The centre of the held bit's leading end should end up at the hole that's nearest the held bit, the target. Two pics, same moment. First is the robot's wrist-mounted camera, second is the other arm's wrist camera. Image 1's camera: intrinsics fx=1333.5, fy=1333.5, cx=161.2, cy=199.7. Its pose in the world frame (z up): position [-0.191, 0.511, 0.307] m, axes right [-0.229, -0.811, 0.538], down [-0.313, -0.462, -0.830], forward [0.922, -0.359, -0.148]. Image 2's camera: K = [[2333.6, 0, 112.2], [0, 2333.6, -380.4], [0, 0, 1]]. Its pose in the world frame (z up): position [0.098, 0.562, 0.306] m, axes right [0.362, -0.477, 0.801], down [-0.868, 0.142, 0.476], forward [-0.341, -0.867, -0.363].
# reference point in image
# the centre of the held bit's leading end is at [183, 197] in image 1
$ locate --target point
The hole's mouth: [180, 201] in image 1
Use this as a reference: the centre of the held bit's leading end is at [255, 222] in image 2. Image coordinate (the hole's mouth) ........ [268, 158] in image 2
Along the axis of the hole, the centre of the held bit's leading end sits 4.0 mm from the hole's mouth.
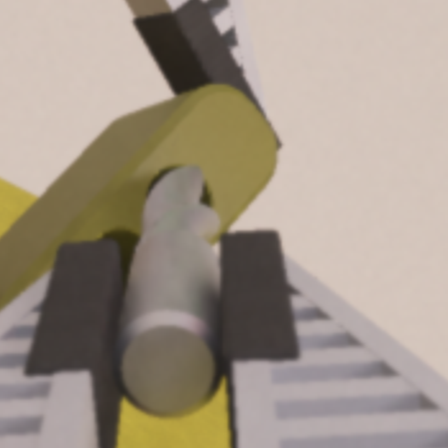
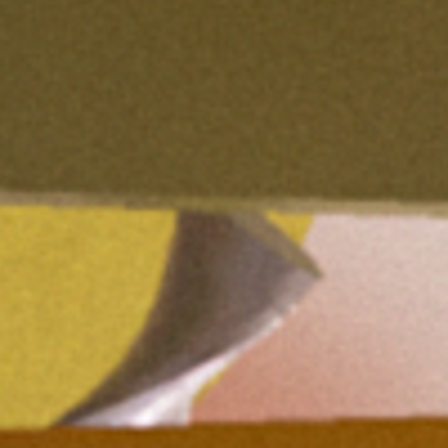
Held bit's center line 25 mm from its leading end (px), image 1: [179, 232]
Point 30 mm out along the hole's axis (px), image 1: [271, 183]
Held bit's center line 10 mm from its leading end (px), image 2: [177, 344]
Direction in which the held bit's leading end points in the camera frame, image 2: [0.52, -0.85, -0.10]
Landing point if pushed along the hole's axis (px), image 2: [253, 164]
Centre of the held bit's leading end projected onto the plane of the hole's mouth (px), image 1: [172, 199]
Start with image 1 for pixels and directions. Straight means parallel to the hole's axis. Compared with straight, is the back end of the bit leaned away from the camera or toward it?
Toward the camera
